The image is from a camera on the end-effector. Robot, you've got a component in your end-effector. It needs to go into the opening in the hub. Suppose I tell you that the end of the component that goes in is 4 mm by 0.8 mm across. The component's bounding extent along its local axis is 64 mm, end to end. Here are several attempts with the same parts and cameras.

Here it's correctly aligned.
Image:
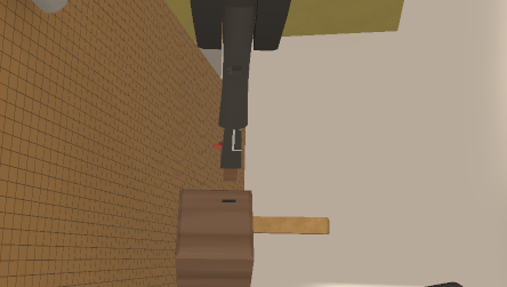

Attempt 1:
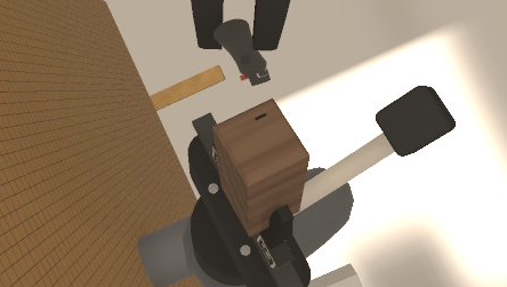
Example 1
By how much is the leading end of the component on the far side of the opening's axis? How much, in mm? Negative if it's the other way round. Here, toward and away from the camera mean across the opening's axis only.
5.7

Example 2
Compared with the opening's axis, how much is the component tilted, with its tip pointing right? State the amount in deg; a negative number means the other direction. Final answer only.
6

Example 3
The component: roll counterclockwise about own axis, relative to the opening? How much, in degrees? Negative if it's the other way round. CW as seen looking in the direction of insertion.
-12

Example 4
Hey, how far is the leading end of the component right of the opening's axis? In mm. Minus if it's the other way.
0.4

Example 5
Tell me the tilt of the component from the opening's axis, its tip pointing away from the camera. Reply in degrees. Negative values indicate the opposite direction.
23

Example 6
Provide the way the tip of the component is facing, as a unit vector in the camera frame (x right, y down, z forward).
[0.15, 0.06, 0.99]
